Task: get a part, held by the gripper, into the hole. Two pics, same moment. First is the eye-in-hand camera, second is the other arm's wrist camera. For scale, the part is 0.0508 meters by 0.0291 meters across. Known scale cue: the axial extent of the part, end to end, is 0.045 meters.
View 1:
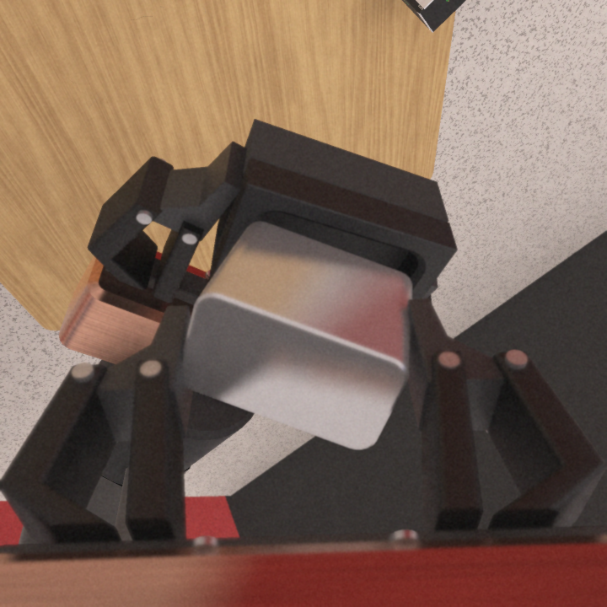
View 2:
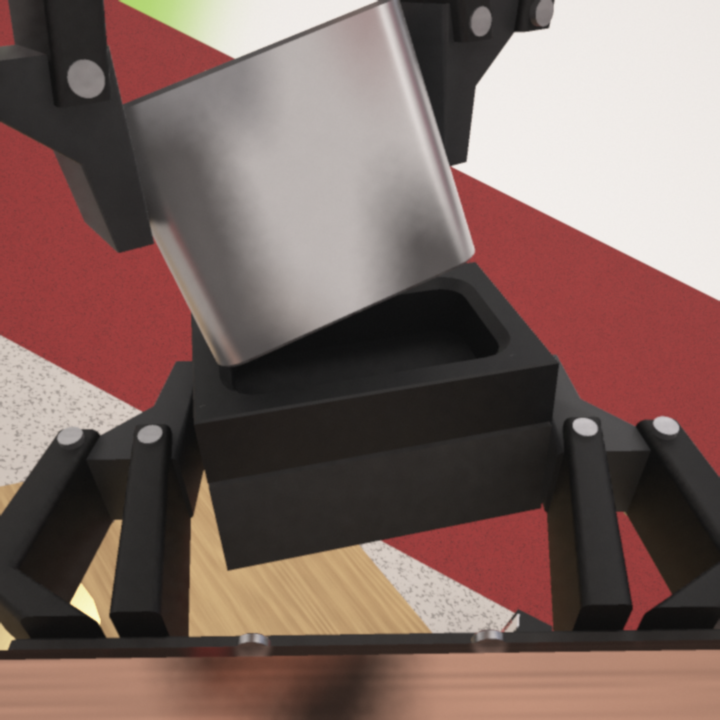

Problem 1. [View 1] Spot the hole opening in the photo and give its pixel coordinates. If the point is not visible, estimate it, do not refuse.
(328, 273)
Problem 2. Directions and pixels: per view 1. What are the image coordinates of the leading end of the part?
(318, 288)
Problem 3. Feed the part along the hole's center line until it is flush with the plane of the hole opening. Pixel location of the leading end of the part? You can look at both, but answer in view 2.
(339, 330)
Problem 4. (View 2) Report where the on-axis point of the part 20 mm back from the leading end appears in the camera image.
(297, 195)
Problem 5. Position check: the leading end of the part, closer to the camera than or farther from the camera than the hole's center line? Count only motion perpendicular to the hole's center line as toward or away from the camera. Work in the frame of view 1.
closer
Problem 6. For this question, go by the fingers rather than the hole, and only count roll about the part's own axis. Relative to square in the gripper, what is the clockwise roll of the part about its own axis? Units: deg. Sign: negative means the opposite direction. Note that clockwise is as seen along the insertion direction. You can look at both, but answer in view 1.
18.7
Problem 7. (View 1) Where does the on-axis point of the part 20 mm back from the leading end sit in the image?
(306, 322)
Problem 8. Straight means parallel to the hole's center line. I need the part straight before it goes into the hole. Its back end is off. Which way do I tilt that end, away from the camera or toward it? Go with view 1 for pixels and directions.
Away from the camera.
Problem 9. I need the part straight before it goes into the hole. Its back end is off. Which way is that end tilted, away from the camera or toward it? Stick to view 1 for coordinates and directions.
Toward the camera.
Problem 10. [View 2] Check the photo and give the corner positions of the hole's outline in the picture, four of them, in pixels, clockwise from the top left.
(223, 312), (457, 278), (508, 347), (232, 392)
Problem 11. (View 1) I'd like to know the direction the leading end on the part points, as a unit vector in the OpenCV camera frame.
[0.18, -0.48, 0.86]
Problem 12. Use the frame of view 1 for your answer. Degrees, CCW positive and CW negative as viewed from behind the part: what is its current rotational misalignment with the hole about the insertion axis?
4.7°
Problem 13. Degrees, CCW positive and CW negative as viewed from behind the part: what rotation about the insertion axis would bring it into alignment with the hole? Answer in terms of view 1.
-4.7°
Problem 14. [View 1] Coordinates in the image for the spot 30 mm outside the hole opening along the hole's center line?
(332, 346)
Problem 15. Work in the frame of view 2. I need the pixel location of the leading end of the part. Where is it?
(336, 293)
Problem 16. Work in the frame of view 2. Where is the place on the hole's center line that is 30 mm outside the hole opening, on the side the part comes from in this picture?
(348, 182)
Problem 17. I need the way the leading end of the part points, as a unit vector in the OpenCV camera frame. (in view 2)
[0.34, 0.84, 0.42]
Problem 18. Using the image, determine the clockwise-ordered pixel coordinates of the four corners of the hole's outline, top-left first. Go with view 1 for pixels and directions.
(263, 211), (426, 260), (382, 325), (233, 285)
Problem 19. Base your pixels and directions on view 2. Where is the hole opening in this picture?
(357, 328)
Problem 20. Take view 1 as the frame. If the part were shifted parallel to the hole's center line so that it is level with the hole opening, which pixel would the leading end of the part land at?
(317, 269)
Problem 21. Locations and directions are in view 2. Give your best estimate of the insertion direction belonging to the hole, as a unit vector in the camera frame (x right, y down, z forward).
[0.05, 0.83, 0.55]
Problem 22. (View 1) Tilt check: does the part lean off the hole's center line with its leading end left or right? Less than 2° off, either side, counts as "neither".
right
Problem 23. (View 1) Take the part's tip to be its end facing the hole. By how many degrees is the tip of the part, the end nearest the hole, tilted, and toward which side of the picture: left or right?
9.8° to the right
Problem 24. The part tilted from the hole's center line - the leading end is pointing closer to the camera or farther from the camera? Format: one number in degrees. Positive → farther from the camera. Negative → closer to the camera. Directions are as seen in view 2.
-7.7
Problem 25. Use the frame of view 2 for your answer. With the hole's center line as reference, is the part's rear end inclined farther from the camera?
yes
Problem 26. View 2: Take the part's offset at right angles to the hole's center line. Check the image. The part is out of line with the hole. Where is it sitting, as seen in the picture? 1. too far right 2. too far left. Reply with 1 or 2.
2
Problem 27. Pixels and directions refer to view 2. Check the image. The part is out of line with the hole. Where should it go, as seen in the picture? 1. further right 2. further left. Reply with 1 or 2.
1
